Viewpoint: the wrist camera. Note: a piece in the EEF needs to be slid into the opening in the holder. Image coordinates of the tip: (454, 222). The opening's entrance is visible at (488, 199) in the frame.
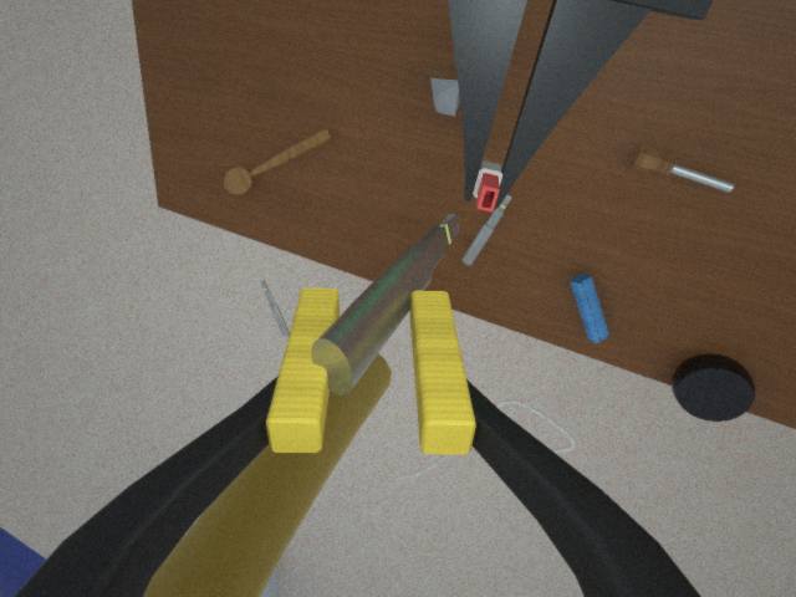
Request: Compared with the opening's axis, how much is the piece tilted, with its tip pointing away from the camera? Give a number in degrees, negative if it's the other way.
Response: 3

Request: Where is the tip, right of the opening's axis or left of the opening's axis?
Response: left

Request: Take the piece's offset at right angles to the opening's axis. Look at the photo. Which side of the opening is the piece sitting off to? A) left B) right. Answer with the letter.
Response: A

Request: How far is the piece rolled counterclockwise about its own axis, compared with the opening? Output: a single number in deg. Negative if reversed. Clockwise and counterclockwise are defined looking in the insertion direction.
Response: 27

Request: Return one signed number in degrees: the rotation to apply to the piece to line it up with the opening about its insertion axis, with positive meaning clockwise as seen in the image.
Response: 27

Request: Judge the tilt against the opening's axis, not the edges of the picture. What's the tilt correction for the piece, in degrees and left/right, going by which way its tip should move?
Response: 13° left

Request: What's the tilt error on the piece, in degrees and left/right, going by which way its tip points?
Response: 13° right

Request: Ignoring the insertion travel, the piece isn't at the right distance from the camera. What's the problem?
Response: It's too close to the camera.

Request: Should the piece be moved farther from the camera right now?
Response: Yes

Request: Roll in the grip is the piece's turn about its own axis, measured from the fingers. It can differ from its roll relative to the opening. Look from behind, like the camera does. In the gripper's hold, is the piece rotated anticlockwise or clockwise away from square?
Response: It's rotated anticlockwise by 18 degrees.

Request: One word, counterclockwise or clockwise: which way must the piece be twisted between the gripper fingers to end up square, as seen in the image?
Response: clockwise

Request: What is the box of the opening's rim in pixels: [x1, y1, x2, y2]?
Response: [481, 190, 495, 208]

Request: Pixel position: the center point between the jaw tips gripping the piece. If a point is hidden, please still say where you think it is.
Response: (375, 303)

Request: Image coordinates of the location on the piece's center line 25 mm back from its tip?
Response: (427, 254)

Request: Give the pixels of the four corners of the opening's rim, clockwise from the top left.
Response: (486, 190), (495, 192), (490, 208), (481, 206)

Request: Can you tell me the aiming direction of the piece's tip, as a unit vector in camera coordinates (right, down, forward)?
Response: [0.37, -0.44, 0.82]

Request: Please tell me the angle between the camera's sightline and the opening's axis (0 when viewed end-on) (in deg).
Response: 20

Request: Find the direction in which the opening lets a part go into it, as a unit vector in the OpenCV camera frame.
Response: [0.16, -0.51, 0.84]

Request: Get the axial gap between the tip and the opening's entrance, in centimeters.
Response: 3.00

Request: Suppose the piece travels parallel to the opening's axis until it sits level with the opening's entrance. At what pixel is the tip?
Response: (458, 189)

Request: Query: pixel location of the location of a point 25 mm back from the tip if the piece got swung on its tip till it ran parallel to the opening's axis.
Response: (449, 261)

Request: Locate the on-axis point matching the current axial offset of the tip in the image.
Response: (489, 234)
